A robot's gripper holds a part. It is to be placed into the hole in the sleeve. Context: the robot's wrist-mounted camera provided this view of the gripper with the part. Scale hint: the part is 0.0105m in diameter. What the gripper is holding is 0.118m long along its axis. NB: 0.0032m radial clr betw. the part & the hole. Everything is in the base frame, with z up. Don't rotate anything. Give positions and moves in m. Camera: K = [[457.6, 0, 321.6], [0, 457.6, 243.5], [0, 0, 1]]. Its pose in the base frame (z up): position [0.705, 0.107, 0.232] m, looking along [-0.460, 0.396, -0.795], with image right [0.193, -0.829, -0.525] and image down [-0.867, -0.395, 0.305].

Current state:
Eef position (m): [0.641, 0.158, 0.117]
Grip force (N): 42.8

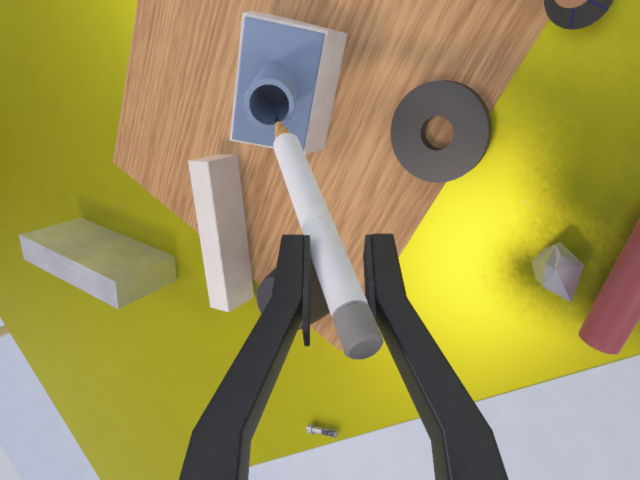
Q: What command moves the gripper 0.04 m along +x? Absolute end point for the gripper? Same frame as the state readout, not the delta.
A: [0.681, 0.158, 0.117]
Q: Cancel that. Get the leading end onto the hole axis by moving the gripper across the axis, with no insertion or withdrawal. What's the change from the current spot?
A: [0.005, 0.003, 0.002]
